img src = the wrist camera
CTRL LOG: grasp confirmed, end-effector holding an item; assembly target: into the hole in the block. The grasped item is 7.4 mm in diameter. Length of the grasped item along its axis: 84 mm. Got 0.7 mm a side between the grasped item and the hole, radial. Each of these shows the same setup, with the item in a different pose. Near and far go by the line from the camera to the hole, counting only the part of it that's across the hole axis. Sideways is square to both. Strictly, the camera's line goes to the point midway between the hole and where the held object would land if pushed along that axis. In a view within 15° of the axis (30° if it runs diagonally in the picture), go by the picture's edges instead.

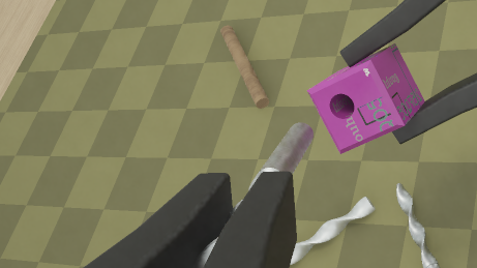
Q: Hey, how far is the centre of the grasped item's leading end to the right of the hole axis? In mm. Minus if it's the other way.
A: -1.8
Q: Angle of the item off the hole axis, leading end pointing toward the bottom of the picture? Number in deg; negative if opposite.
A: 1
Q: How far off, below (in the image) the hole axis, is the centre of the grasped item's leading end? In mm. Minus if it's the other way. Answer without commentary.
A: 0.2

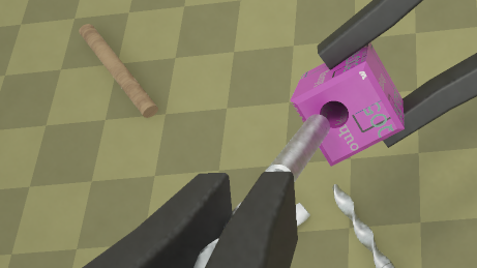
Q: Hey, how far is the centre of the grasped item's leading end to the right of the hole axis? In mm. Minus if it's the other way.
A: -3.7
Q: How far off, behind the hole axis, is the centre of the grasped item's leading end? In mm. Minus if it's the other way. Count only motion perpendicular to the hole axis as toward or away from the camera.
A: 2.1

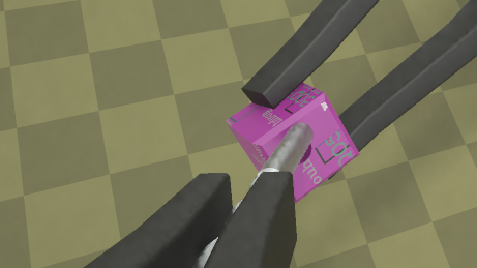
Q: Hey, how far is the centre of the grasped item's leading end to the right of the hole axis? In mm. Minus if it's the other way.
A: -0.2
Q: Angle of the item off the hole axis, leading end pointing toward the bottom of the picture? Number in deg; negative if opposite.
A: -1
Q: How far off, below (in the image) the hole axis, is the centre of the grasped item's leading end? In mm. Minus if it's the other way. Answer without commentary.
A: -6.4

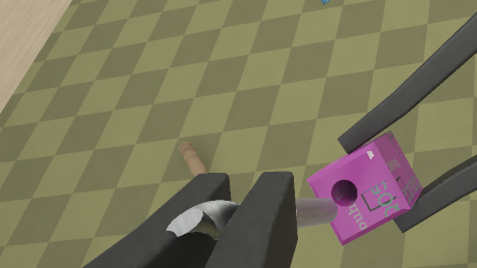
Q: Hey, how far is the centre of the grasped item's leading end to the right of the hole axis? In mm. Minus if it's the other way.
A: 0.0
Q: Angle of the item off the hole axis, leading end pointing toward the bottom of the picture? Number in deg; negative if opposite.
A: 13
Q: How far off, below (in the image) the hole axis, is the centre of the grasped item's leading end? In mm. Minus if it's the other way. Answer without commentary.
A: 0.4

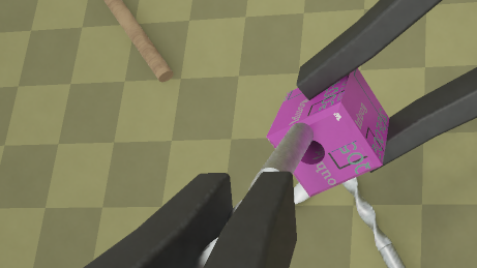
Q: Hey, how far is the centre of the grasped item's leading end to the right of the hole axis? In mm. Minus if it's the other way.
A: -4.3
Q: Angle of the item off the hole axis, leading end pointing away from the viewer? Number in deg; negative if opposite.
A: 12
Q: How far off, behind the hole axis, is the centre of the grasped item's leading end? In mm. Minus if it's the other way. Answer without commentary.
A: -5.9

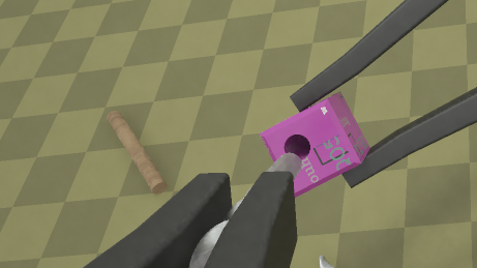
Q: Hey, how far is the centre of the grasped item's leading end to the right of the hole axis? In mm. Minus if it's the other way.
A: 3.5
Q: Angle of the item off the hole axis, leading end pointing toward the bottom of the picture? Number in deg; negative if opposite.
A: 0
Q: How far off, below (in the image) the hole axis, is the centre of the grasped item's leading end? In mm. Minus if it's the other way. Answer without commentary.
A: 0.6

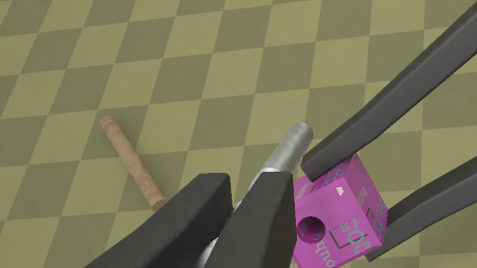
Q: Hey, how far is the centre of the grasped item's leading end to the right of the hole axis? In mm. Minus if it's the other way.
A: -17.2
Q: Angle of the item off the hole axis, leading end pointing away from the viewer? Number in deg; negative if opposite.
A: -3
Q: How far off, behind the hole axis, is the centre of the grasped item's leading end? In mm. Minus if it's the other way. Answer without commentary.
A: -25.7

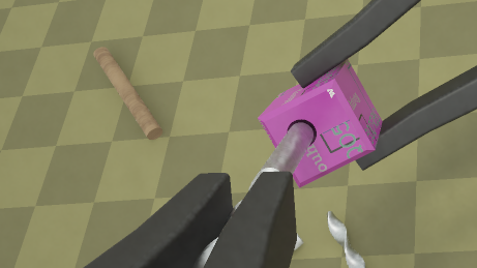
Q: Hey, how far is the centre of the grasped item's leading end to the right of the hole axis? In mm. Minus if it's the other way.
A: 0.0
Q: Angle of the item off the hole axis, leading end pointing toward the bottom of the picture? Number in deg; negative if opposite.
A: 0
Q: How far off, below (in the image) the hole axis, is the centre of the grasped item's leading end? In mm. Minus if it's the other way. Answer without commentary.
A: 0.0
